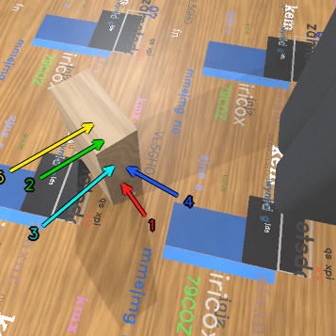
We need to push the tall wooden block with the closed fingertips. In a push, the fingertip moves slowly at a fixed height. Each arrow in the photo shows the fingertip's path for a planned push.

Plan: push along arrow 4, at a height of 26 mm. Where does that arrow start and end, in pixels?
From (176, 195) to (128, 168)

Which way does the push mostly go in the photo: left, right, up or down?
left

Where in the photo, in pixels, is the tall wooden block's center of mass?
(102, 144)

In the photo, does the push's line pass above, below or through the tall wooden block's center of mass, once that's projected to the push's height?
Through it

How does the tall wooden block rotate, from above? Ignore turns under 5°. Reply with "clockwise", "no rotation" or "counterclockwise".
no rotation
